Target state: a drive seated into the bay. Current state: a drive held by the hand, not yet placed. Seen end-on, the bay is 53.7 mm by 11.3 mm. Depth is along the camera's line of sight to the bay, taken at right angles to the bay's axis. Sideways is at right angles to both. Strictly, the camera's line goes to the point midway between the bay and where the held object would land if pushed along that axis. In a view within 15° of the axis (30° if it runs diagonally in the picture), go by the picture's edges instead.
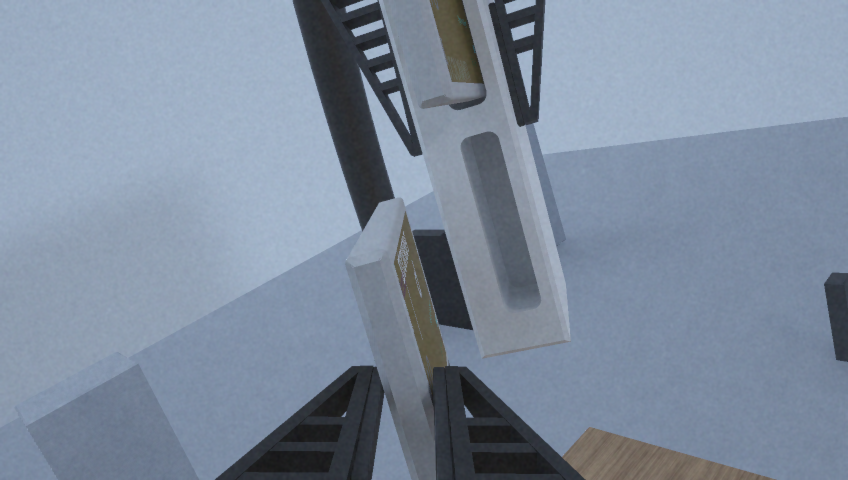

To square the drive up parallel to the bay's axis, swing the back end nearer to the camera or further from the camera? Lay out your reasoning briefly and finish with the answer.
Tip at (413, 281)
50 mm back along its center line: (409, 340)
If it were straight, that would be at (365, 351)
The difference has a component of 29.2 px nearer to the camera
At about 4.27 px/mm, that's 29.2 / 4.27 = 6.8 mm
Its back end leans asin(6.8 / 50) = 8° that way, so its tip points further from the camera
Final answer: Further
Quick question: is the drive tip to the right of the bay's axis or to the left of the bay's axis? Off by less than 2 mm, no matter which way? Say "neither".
Left
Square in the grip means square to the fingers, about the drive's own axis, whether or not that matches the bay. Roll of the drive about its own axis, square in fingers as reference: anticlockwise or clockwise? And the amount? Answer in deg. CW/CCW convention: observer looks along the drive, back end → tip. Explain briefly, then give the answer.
Across its tip, its midline runs from (405, 283) to (421, 279)
Square in the fingers, that would run from (405, 281) to (422, 281)
So it's rolled about 16° anticlockwise
Final answer: Anticlockwise, 16 degrees
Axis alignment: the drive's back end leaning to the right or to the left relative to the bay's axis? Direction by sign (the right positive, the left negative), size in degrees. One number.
8
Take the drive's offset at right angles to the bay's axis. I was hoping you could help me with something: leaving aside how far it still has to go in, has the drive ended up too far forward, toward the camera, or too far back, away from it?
back
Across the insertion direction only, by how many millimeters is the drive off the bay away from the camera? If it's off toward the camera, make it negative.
+25.2 mm
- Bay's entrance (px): (501, 225)
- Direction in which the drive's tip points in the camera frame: [0.00, -0.18, 0.98]
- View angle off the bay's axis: 13 degrees
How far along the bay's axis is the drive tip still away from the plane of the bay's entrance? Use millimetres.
Can't tell exactly from nearly end-on: roughly 3 to 22 mm. A side view would settle it.
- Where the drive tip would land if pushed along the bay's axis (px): (419, 273)
